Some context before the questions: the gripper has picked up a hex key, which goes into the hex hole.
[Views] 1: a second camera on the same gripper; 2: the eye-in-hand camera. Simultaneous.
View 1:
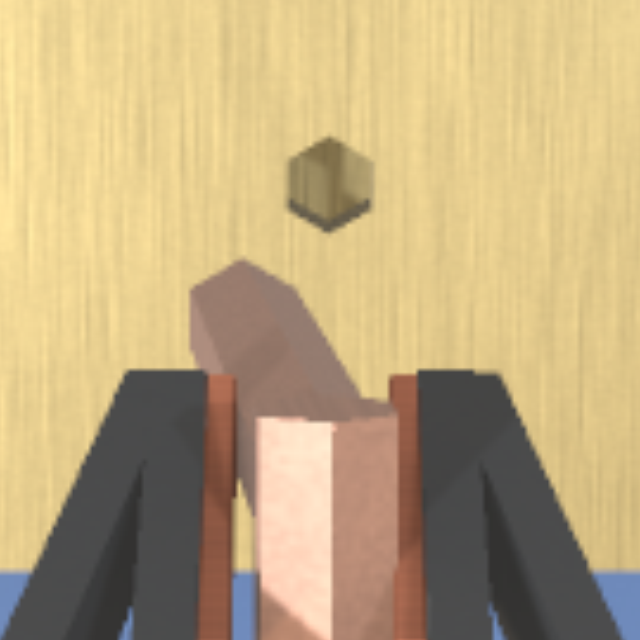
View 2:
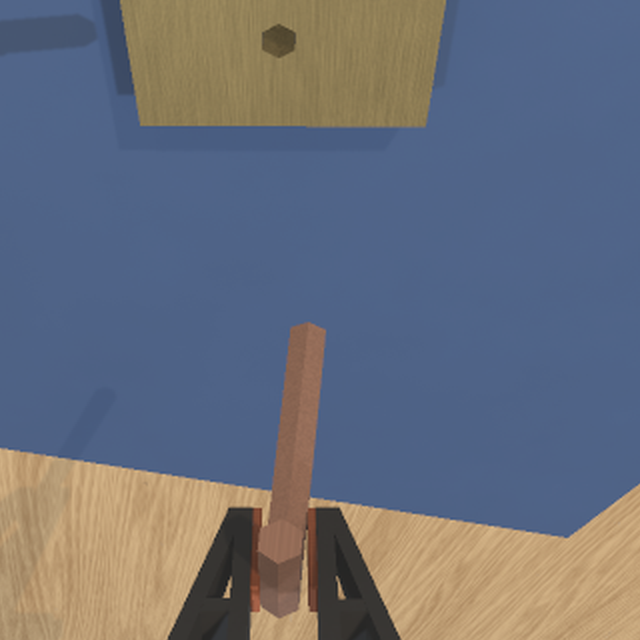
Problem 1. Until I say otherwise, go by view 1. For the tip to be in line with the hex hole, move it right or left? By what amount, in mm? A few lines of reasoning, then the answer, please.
Tip at (242, 317), hex hole at (329, 185)
Gap along the axis ≈ 79.4 mm
Pushed straight in, it lands at (260, 179)
Its miss has a component of 68.4 px left
Scale that way ≈ 11.37 px/mm
Offset = 68.4 / 11.37 = 6.0 mm
=> right, 6.0 mm

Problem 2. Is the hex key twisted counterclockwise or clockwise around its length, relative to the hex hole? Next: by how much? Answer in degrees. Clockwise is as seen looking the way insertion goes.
0 degrees

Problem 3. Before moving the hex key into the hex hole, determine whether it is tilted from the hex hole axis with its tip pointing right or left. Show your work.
Tip at (242, 317)
50 mm back along its center line: (315, 468)
If it were straight, that would be at (221, 467)
The difference has a component of 93.6 px right
At about 19.68 px/mm, that's 93.6 / 19.68 = 4.8 mm
Its tail end leans asin(4.8 / 50) = 6° that way, so its tip points left
=> left
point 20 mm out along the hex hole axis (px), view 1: (330, 213)
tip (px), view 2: (308, 333)
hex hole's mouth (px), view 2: (278, 41)
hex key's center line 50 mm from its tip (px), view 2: (283, 564)
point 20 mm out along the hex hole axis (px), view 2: (278, 106)
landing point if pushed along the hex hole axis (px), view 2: (305, 43)

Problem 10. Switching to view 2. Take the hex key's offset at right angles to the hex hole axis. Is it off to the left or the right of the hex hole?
right
